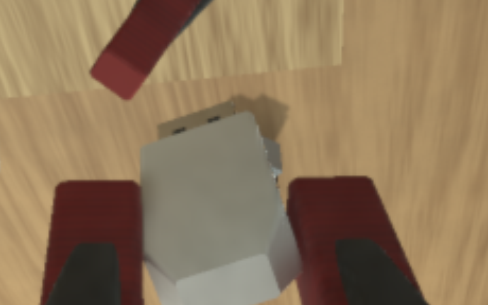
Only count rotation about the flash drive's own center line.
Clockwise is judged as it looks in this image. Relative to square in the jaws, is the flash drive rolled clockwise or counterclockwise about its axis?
counterclockwise

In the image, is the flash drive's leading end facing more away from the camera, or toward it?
away
